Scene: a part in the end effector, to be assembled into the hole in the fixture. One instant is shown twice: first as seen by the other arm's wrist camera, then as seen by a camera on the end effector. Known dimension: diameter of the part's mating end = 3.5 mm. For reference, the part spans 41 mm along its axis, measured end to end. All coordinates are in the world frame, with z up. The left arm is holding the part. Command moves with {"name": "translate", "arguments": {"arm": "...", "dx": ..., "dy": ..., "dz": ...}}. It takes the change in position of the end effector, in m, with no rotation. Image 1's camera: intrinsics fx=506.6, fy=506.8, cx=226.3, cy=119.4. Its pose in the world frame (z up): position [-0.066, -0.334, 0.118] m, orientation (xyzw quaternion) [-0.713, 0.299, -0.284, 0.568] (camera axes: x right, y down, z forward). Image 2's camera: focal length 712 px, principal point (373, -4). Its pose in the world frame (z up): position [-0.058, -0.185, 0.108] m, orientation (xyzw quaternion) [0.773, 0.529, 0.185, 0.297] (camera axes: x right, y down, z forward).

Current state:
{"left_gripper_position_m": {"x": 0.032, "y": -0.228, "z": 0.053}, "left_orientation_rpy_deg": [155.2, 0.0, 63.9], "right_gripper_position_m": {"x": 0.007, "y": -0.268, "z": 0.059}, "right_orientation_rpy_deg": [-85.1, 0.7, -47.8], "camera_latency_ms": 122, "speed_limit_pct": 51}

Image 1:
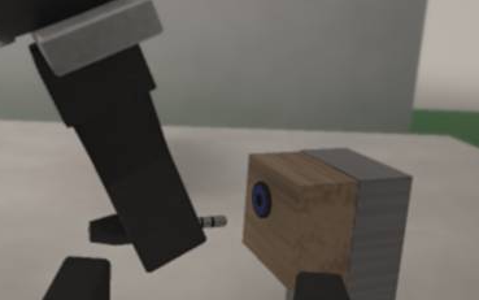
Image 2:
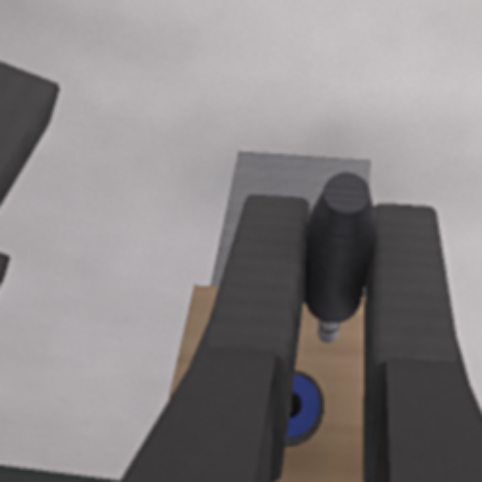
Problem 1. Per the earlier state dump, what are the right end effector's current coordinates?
{"x": 0.007, "y": -0.268, "z": 0.059}
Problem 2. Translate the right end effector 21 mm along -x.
{"name": "translate", "arguments": {"arm": "right", "dx": -0.021, "dy": 0.000, "dz": 0.000}}
